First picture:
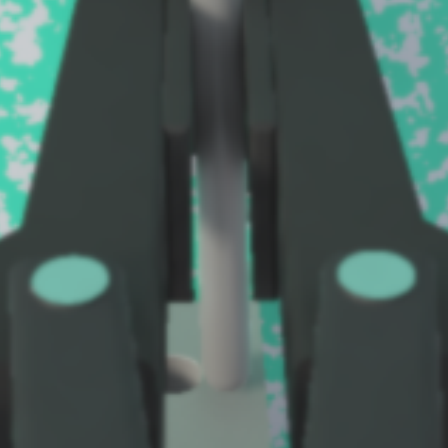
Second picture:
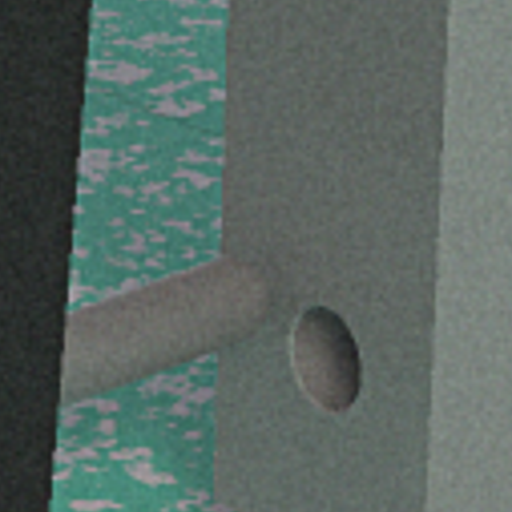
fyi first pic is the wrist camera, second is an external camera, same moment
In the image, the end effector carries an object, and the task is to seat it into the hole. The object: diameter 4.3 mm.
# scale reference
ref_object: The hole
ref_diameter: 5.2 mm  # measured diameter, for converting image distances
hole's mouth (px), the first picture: (171, 374)
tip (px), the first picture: (227, 387)
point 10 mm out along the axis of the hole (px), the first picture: (168, 278)
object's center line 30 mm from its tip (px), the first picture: (218, 71)
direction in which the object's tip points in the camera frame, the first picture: [0.03, 0.96, 0.29]
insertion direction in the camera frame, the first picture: [0.03, 0.93, 0.36]
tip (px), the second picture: (260, 288)
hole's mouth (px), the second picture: (324, 359)
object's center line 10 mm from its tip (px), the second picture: (100, 347)
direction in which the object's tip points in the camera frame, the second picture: [0.80, -0.31, 0.52]
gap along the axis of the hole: 0.2 mm
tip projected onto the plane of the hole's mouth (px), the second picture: (263, 288)
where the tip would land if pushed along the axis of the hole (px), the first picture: (227, 388)
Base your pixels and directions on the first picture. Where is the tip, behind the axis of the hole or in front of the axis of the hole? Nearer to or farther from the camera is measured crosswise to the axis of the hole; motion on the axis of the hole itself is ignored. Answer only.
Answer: in front
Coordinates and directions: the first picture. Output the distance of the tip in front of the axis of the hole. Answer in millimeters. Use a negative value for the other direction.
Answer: +2.2
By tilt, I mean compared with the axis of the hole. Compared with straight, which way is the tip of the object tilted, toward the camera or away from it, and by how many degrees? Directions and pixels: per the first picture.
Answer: Toward the camera, 4°
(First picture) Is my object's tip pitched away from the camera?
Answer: No.
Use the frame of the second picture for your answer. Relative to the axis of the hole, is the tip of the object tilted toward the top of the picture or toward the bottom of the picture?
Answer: up
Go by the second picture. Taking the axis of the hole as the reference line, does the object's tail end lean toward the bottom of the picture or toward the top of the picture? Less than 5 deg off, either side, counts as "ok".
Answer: ok
